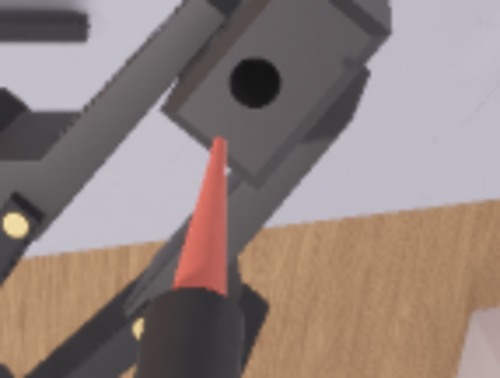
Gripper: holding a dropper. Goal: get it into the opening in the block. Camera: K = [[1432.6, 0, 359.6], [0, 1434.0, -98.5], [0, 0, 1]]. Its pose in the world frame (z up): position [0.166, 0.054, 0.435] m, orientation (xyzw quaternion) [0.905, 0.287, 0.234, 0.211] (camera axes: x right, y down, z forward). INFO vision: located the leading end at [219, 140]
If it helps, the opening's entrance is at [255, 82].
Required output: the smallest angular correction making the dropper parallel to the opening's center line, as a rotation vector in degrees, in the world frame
[-22, -18, -10]

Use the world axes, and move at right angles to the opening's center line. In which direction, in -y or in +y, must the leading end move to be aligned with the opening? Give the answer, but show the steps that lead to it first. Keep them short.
Move right ≈ 2.5 mm, along [0.72, 0.62, 0.31]
Move down in the image ≈ -1.5 mm, along [0.47, -0.77, 0.44]
y: 2.5 × 0.62 + -1.5 × -0.77 = 2.7 mm
Final answer: +y

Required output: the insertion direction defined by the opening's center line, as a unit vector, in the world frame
[0.51, -0.17, -0.85]

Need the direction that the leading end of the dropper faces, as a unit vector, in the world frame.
[0.21, 0.25, -0.94]

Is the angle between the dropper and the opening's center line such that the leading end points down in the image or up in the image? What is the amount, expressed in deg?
31° up

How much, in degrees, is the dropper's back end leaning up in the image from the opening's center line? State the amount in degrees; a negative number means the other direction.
-31

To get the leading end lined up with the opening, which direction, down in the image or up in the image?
up

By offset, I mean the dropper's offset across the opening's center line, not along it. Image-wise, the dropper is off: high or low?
Low

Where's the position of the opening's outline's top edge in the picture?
[254, 57]

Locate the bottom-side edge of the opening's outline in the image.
[255, 108]

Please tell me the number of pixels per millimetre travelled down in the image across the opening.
6.5

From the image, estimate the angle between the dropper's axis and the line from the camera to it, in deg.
46

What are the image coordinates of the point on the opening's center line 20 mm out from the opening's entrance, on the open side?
[243, 115]

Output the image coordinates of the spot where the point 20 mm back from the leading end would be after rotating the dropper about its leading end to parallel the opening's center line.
[201, 185]

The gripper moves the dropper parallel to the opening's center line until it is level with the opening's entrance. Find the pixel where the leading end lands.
[238, 92]
